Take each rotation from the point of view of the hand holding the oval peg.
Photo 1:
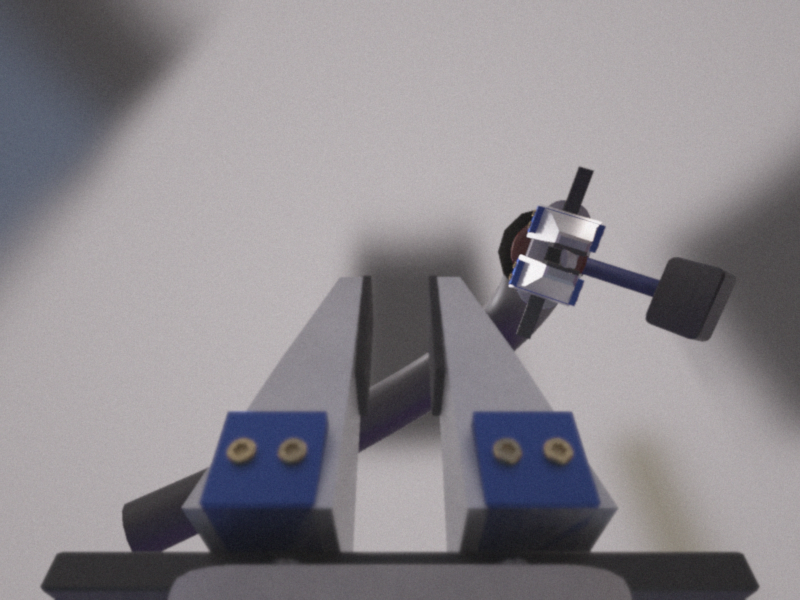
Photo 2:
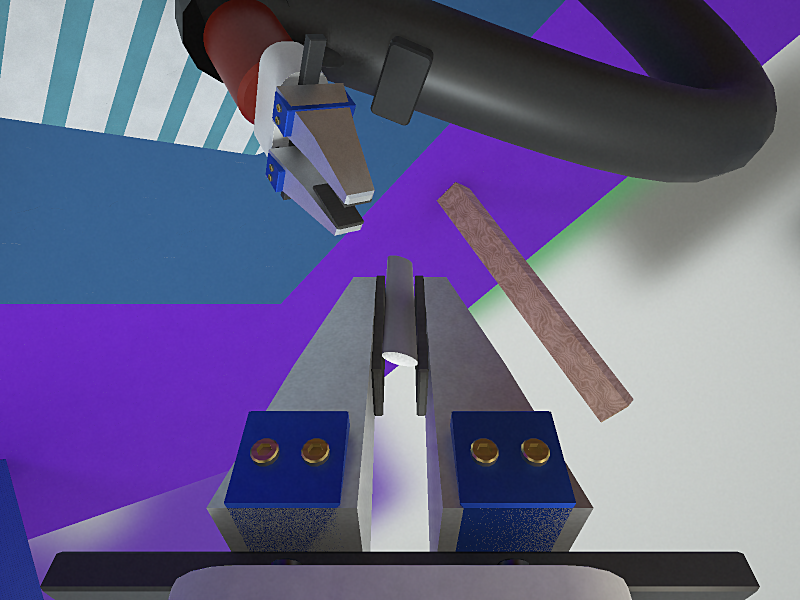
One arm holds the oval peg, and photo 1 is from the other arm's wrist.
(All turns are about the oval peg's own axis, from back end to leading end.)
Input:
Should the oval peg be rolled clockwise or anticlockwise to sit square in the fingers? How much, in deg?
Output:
Anticlockwise, 19°
